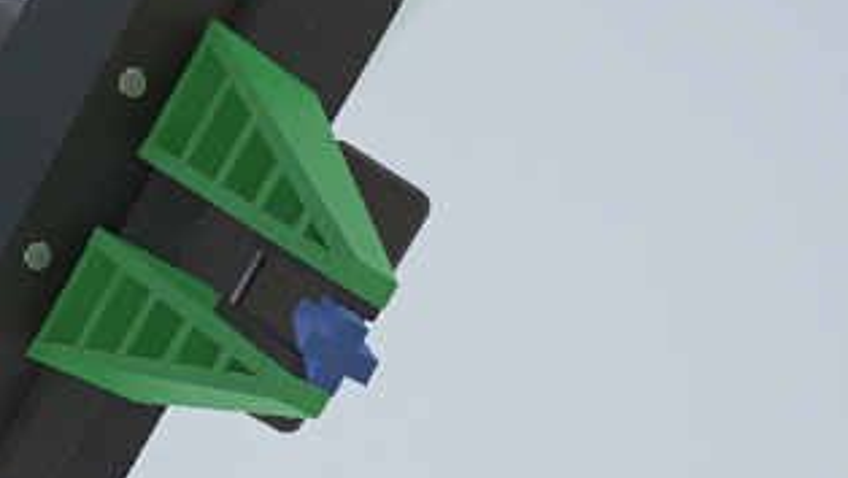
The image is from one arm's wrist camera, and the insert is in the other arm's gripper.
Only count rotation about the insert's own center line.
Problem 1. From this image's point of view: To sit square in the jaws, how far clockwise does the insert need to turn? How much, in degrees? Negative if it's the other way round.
3
